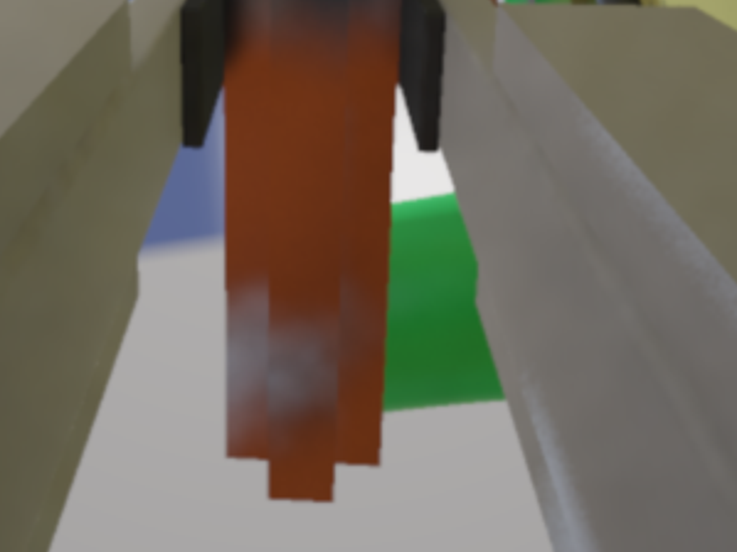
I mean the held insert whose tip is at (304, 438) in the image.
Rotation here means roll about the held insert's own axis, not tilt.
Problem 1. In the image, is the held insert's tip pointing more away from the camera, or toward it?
Away
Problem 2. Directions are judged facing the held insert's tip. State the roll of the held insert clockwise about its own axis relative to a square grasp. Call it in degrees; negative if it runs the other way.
-2
